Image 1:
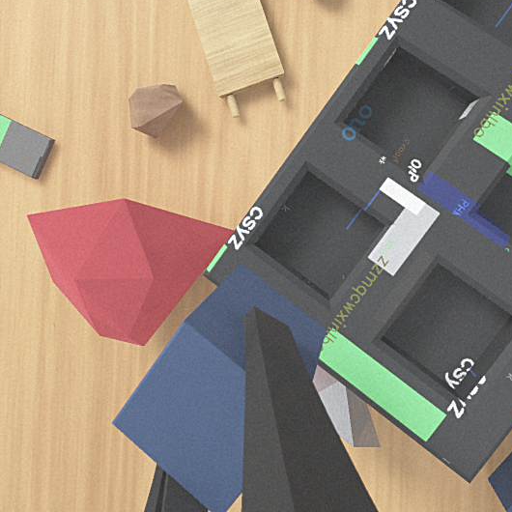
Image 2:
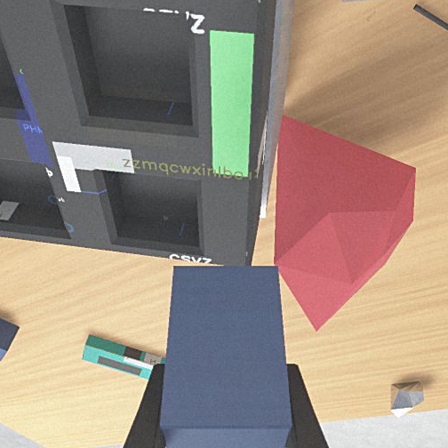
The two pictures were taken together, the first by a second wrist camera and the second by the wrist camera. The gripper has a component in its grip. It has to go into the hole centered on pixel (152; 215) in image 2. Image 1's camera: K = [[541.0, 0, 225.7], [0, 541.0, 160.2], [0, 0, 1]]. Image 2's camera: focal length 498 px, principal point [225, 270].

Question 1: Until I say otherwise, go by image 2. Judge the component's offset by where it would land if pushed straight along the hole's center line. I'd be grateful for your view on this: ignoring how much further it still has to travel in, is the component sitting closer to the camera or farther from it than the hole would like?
closer
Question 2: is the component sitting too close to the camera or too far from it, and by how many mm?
too close to the camera, 7.1 mm
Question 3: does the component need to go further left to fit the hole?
yes
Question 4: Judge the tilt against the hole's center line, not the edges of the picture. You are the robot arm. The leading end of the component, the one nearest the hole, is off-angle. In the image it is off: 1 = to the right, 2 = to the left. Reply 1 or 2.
2
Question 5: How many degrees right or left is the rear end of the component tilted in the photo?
9.5° right.
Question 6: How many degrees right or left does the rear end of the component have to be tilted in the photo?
9.5° left.
